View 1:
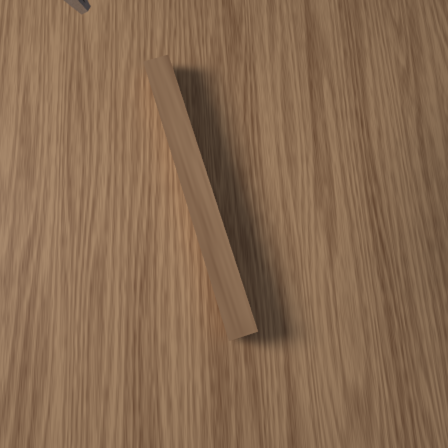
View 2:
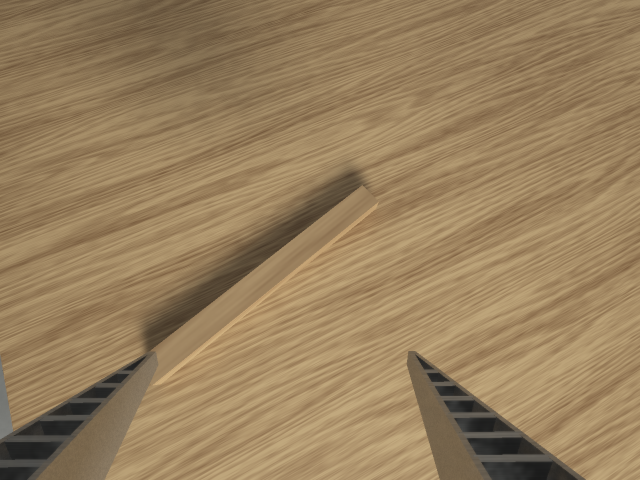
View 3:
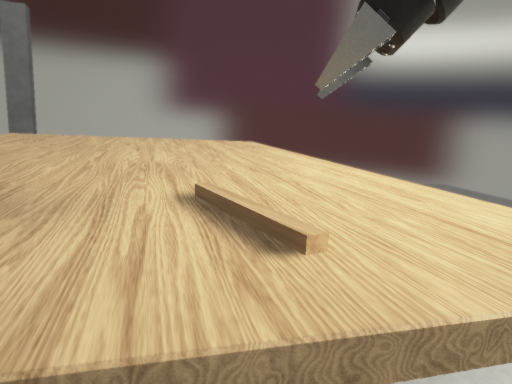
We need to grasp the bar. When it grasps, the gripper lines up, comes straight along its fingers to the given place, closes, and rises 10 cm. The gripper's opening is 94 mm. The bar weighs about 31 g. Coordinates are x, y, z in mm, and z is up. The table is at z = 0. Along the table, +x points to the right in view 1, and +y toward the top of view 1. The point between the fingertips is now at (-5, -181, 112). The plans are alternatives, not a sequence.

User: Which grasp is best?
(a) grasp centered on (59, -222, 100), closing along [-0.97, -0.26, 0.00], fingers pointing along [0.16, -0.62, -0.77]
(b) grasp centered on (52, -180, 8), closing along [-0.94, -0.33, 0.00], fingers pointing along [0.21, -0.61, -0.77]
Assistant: (b)

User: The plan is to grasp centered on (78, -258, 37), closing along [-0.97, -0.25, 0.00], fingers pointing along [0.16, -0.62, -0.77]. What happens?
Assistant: The fingers miss it, and close on air.

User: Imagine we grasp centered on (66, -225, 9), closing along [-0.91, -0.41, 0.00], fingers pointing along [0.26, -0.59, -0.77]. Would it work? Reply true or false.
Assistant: true

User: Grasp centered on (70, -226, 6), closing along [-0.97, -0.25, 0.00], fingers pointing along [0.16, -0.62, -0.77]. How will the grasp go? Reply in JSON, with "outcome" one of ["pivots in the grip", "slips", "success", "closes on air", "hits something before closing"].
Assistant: {"outcome": "success"}

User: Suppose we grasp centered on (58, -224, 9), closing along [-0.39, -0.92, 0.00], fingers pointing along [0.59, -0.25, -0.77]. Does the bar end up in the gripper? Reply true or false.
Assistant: false

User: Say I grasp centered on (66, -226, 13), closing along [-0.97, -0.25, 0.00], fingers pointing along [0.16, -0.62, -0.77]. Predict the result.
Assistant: It's held firmly, and lifts cleanly.

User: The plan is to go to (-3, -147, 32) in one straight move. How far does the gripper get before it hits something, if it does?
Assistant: All the way

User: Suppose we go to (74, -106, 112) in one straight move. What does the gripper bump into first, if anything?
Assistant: Nothing
